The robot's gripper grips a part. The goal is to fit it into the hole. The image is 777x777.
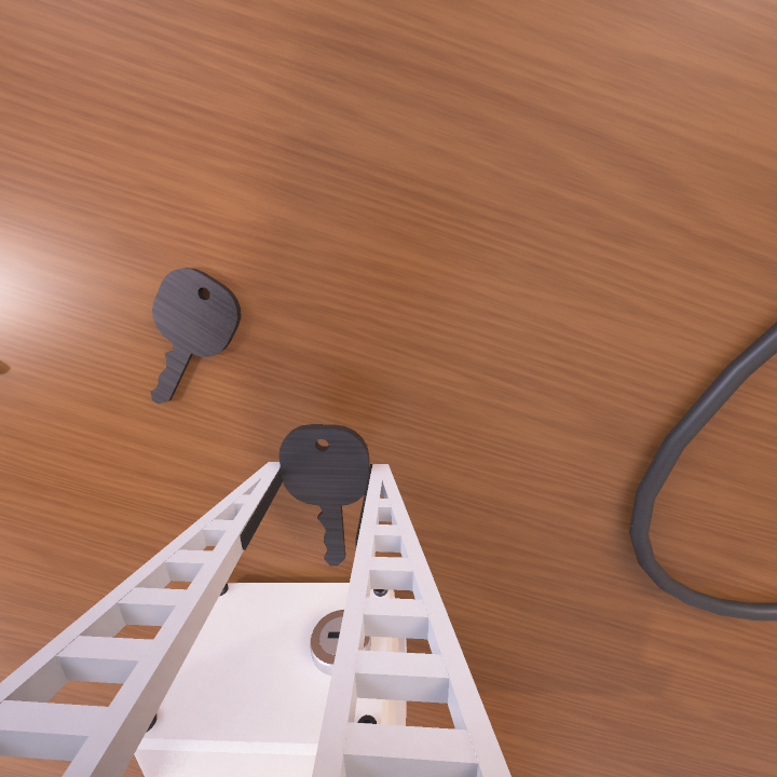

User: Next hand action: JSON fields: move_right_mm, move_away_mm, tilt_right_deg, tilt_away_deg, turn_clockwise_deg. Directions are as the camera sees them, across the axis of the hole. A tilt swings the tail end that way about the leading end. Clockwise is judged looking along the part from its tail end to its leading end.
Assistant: {"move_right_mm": -1.6, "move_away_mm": -4.3, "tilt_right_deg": -2, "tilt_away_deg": 2, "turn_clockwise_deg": 0}
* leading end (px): (334, 563)
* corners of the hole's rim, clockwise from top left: (328, 631), (352, 631), (351, 638), (327, 638)
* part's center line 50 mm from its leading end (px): (321, 428)
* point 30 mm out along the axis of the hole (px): (329, 566)
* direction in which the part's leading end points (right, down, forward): [0.02, 0.93, 0.36]
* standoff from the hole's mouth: 27 mm
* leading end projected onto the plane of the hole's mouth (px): (342, 622)
